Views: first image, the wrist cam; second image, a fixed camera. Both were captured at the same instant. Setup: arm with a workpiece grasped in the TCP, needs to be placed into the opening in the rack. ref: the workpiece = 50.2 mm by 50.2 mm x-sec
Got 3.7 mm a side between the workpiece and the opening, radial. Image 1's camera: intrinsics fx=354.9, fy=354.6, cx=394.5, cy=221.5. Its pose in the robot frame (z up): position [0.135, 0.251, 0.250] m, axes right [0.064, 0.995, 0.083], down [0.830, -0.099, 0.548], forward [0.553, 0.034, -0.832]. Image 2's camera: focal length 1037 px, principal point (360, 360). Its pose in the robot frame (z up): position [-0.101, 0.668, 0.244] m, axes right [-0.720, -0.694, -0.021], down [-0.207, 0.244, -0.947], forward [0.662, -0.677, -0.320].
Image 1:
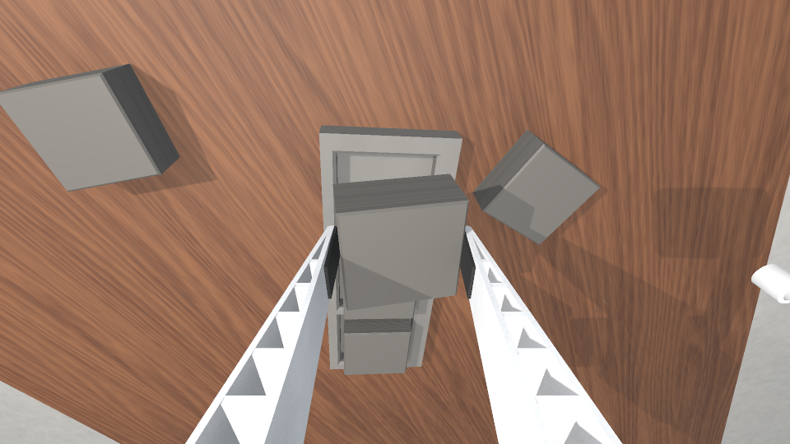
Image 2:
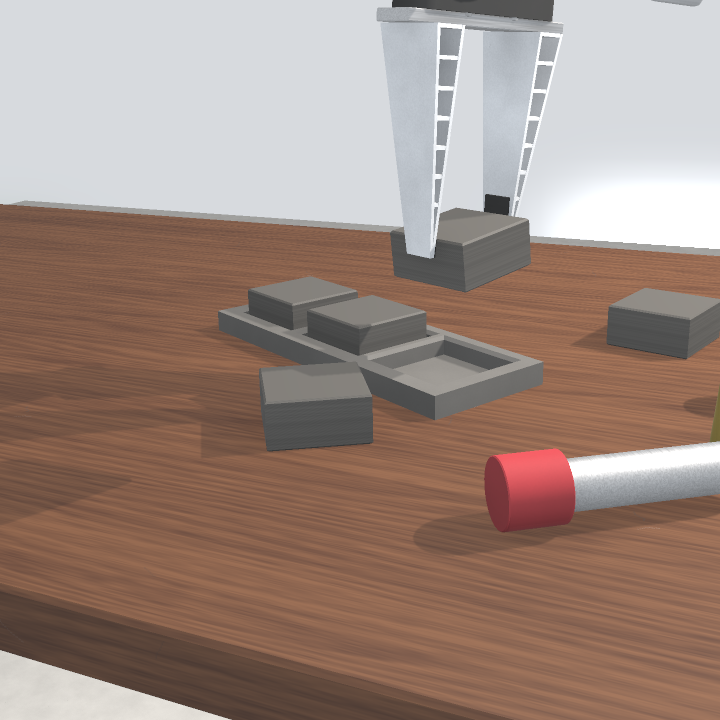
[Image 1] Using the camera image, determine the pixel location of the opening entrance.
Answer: (384, 200)
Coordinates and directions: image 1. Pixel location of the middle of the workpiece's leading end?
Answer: (392, 226)
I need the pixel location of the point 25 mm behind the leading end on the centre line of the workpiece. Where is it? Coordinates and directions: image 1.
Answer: (403, 260)
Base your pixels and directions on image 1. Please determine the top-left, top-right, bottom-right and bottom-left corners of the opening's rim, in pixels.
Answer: (335, 154), (437, 157), (425, 238), (337, 238)
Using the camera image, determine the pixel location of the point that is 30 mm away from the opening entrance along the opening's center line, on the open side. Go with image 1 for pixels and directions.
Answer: (388, 227)
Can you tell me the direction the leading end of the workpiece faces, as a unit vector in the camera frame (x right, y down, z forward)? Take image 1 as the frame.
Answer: [-0.19, -0.54, 0.82]
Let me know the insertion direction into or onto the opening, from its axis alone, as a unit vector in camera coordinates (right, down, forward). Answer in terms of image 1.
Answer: [-0.08, -0.55, 0.83]
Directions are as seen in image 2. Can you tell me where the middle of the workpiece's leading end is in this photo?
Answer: (462, 271)
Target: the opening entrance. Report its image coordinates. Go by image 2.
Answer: (441, 358)
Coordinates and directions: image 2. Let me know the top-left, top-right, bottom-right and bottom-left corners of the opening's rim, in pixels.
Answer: (367, 357), (444, 336), (516, 360), (437, 384)
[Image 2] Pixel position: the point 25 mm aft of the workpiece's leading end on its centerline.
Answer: (459, 224)
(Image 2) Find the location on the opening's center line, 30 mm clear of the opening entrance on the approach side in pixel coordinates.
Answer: (441, 305)
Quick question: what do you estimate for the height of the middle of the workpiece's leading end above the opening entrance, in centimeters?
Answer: 5.20 cm
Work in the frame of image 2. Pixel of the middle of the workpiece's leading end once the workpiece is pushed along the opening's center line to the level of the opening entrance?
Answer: (461, 365)
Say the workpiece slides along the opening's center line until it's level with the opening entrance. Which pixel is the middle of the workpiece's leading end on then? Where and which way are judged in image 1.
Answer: (385, 176)
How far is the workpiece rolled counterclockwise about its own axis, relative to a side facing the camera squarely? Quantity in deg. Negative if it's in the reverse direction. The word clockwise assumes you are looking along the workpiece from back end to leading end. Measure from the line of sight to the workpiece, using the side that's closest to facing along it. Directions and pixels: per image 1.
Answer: -15
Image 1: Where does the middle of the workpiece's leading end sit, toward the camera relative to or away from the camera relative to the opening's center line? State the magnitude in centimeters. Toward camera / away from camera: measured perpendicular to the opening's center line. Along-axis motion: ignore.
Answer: Toward, 1.56 cm
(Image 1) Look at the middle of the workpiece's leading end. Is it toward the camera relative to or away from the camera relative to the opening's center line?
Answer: Toward
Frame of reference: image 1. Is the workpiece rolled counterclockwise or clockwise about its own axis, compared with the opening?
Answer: Counterclockwise
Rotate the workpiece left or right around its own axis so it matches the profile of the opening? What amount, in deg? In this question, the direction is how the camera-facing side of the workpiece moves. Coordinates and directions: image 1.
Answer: Right, 4°
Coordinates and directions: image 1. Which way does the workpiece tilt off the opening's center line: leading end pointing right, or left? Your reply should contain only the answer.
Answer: Left
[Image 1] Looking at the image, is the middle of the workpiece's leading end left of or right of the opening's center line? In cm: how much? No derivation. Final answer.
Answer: Right, 0.24 cm
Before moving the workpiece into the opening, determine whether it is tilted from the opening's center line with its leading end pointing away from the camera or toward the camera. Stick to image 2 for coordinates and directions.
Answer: Away
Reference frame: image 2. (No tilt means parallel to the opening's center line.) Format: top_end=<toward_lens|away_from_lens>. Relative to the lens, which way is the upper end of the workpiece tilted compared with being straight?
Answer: top_end=toward_lens
